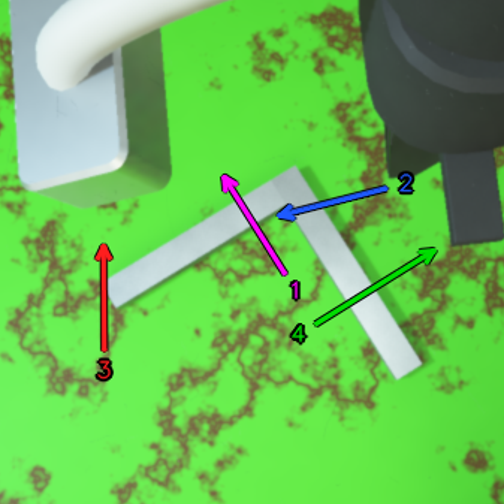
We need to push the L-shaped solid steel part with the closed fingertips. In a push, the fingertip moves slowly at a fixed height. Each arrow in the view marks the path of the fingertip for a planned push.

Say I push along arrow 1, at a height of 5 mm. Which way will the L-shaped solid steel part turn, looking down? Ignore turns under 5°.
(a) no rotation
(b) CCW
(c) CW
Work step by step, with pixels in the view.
The push goes from [284, 273] to [224, 177].
In the view, it goes mostly up.
The center of mass is at [276, 260].
The push's line passes through the center of mass.
Pushing up, through the center of mass, slides it with almost no turn.
Answer: a
